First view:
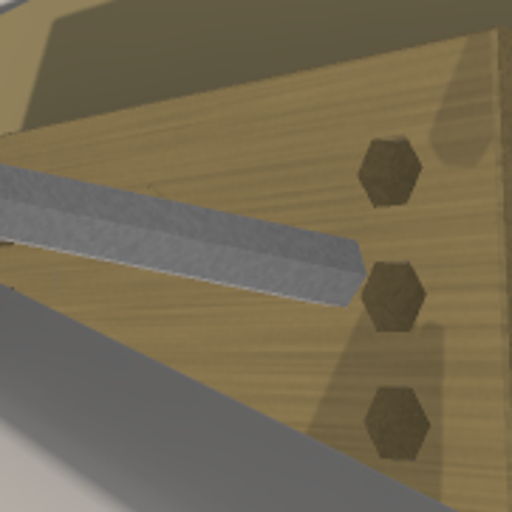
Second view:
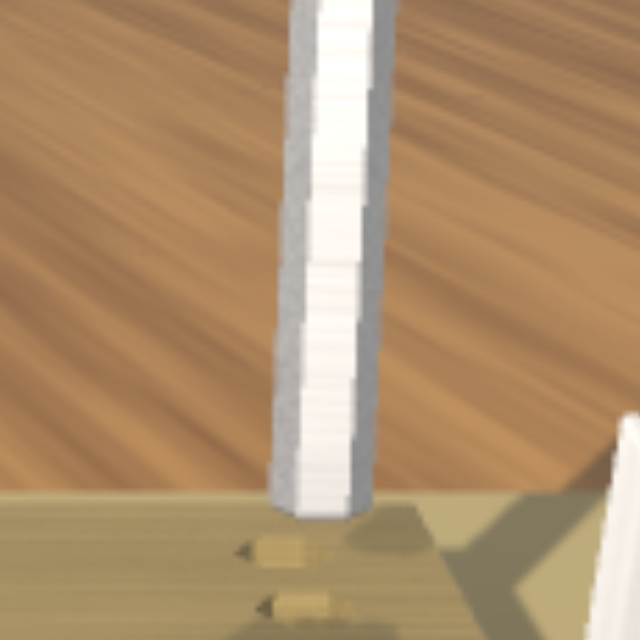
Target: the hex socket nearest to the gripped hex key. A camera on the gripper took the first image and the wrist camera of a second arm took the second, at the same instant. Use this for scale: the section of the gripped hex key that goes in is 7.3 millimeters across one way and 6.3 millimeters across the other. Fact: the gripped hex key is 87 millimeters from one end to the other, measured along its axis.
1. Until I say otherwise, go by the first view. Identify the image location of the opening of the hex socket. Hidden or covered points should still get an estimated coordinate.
[392, 295]
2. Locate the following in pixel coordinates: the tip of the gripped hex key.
[340, 273]
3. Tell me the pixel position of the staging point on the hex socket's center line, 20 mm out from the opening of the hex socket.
[214, 282]
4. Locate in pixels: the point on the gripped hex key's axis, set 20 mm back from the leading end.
[160, 235]
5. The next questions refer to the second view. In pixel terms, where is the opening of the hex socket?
[308, 609]
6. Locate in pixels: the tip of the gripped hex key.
[320, 511]
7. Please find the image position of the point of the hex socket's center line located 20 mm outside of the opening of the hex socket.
[320, 339]
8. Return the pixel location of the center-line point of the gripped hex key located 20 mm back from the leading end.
[333, 233]
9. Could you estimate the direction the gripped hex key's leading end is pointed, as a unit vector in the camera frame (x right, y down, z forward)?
[-0.03, 0.98, 0.19]
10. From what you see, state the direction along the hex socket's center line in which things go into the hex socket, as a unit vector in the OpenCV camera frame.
[-0.02, 0.96, 0.29]
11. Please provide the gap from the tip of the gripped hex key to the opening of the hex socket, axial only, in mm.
6.8
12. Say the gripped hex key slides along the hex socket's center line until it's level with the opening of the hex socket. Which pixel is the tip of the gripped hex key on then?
[316, 600]
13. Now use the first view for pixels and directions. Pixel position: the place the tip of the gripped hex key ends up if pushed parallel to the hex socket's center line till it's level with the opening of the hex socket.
[399, 277]
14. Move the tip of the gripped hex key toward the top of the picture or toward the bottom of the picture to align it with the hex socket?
down
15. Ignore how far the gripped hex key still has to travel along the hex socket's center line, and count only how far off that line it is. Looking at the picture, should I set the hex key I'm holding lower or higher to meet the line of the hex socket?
lower
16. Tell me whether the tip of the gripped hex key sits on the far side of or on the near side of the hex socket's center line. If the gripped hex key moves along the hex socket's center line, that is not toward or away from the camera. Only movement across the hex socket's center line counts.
near side
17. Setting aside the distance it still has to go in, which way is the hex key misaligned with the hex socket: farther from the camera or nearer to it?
Nearer
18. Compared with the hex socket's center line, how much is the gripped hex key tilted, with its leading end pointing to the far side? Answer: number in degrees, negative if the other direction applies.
0
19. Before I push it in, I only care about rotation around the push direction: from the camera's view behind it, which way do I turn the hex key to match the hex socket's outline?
Counterclockwise
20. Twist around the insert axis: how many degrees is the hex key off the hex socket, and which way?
7°, clockwise
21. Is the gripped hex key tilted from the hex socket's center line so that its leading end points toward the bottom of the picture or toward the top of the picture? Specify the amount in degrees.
6° down
